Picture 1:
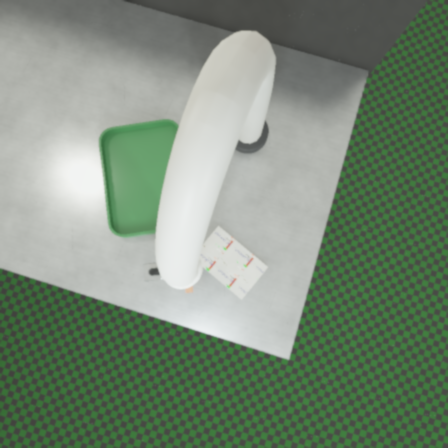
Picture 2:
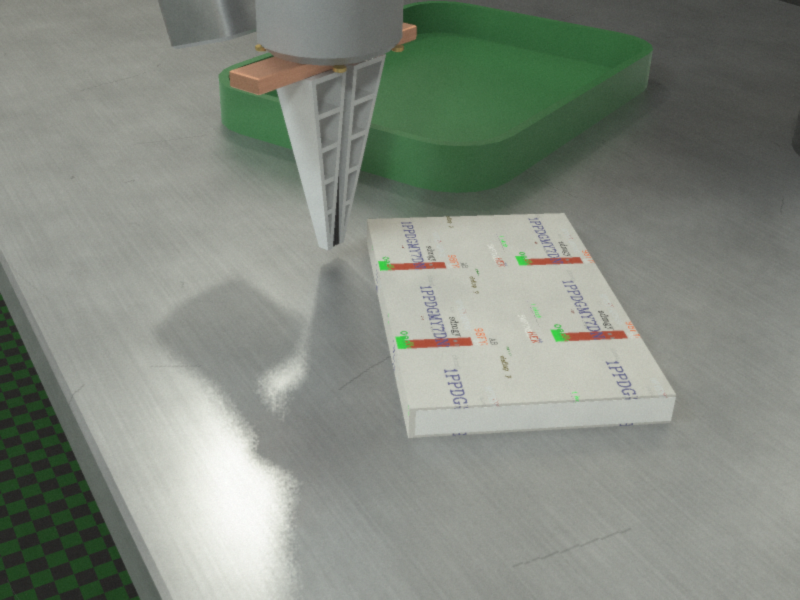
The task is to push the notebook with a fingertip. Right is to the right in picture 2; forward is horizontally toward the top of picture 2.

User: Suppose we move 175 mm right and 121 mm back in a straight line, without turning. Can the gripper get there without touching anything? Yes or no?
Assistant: No
